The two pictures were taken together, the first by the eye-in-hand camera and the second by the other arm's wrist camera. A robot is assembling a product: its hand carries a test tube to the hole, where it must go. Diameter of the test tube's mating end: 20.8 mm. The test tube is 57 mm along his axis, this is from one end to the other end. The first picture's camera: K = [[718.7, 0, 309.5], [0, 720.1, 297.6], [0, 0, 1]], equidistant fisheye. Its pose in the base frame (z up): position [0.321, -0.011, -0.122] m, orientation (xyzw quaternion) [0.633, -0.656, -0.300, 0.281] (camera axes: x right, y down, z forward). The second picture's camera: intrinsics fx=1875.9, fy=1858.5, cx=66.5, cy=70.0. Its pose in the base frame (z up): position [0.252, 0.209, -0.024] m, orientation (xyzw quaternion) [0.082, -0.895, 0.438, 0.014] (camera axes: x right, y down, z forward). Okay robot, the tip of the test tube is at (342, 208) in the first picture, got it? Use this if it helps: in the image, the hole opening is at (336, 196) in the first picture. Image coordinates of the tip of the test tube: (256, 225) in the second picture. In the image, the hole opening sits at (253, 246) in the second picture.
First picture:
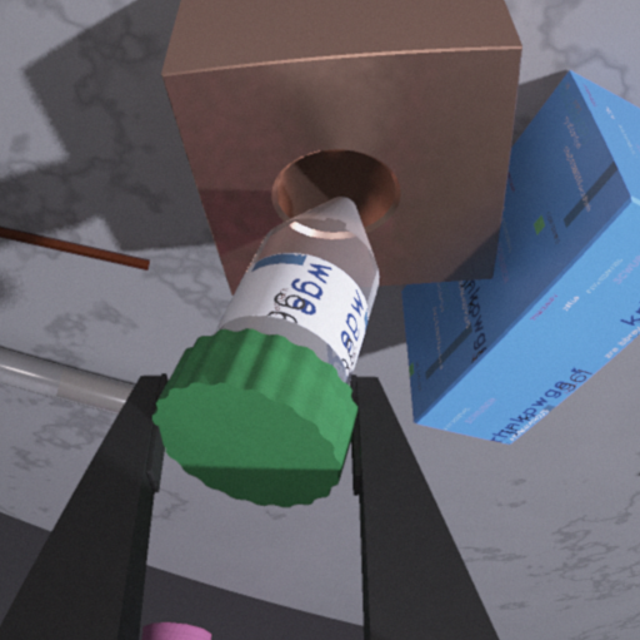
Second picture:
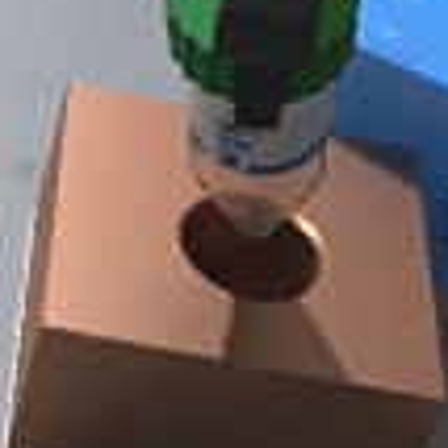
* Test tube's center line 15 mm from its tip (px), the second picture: (257, 170)
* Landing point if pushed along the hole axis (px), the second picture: (251, 240)
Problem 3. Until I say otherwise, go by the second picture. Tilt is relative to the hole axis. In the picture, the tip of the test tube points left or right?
right
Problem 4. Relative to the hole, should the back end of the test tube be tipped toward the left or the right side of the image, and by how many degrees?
Toward the right side, 10.0 degrees
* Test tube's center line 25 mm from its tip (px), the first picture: (307, 294)
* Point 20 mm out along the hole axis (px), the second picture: (286, 153)
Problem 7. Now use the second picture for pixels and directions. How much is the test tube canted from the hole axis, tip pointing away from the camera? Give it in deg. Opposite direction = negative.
16.6
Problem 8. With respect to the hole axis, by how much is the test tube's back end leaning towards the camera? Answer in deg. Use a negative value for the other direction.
16.6
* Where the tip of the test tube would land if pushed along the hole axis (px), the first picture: (342, 195)
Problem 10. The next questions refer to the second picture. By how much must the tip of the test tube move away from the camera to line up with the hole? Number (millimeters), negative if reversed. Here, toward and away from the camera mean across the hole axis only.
-1
